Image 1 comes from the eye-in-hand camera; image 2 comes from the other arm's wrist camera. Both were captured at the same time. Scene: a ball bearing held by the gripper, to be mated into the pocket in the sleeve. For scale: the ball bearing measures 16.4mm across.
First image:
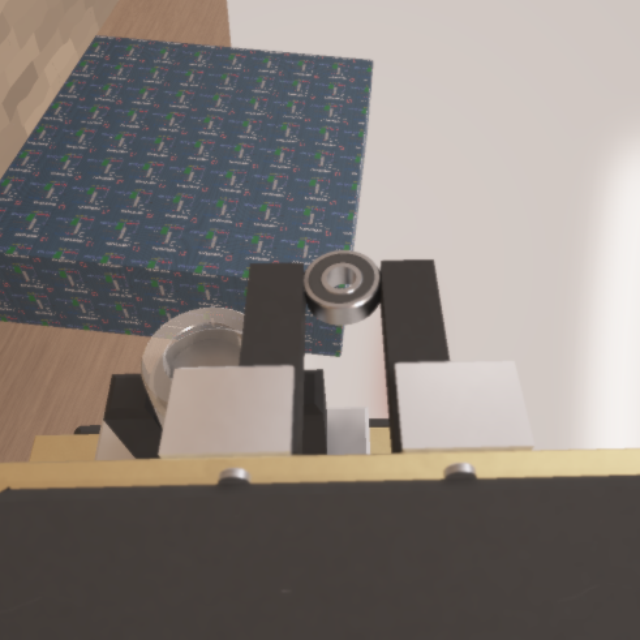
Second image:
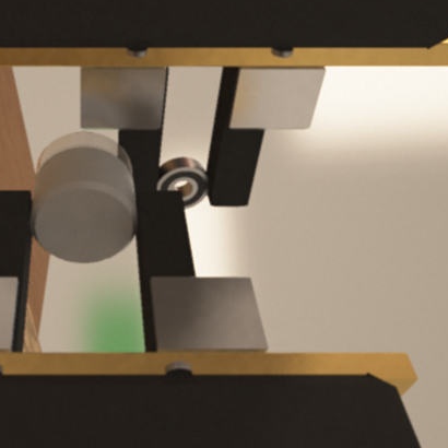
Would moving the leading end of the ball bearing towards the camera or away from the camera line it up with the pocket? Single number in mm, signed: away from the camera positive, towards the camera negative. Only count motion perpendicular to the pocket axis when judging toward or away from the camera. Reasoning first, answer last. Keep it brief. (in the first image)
The first image: leading end at (343, 294), pocket at (204, 354)
The second image: leading end at (182, 189), pocket at (84, 172)
Let g be the gap along the axis, d the offset away from the first image's camera, and s the offset to the right in the first image
s ≈ 30.9 mm
In the first image it looks 3.6 mm out along the axis: 0.62 g + 0.78 d - 0.14 s = 3.6
In the second image it looks -5.2 mm out along the axis: 0.57 g - 0.81 d - 0.13 s = -5.2
Solving: g = 5.8 mm, d = 5.5 mm
=> -5.5

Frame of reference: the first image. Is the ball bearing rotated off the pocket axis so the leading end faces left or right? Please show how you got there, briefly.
Leading end at (343, 294)
10 mm back along its center line: (339, 263)
If it were straight, that would be at (342, 262)
The difference has a component of 3.4 px left
At about 4.88 px/mm, that's 3.4 / 4.88 = 0.7 mm
Its back end leans asin(0.7 / 10) = 4° that way, so its leading end points right
=> Right

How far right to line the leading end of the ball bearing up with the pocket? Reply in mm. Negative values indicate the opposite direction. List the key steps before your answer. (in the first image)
Leading end at (343, 294), pocket at (204, 354)
Gap along the axis ≈ 6.0 mm
Pushed straight in, it lands at (343, 312)
Its miss has a component of 144.1 px right
Scale that way ≈ 4.66 px/mm
Offset = 144.1 / 4.66 = 30.9 mm
=> -30.9

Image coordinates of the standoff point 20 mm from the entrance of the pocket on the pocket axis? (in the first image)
(186, 291)

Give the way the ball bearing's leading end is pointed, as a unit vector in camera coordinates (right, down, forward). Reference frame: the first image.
[0.08, 0.67, 0.74]

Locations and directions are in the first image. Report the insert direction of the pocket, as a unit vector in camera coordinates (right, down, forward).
[0.02, 0.69, 0.72]

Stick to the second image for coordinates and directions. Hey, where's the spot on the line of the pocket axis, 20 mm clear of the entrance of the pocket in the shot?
(84, 135)

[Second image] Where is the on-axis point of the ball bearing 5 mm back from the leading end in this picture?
(179, 179)

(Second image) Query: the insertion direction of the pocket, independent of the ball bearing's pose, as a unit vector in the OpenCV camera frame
[0.00, 0.60, -0.80]

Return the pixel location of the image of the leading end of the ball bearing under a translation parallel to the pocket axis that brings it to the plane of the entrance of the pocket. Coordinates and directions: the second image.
(185, 201)
